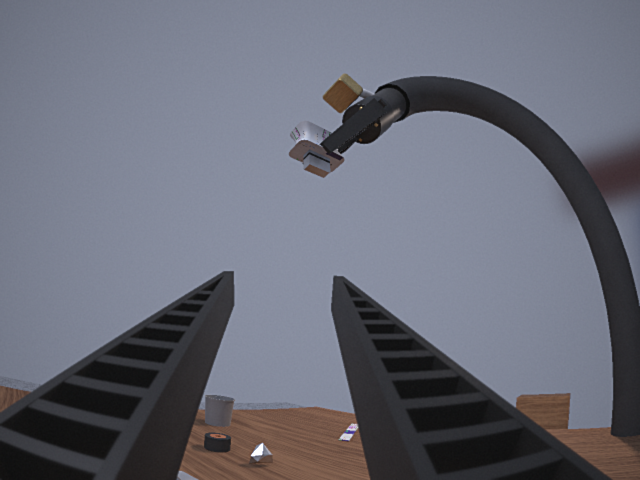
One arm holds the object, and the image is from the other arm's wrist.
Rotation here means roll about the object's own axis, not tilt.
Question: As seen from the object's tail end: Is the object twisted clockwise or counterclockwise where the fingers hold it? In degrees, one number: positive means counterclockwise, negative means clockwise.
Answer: +2
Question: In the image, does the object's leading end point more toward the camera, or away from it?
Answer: toward
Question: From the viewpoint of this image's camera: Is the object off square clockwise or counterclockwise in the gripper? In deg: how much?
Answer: 2° clockwise
